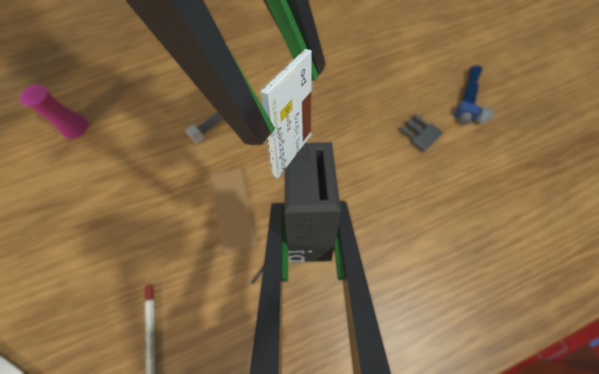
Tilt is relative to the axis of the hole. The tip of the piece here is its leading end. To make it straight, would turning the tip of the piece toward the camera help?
No
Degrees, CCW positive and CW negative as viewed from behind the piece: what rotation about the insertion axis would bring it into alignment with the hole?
30°
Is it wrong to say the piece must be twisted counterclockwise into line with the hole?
No
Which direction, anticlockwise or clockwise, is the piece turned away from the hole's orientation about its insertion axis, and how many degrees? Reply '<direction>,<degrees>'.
clockwise,30
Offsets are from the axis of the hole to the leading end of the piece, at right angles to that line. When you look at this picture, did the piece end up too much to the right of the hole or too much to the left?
left
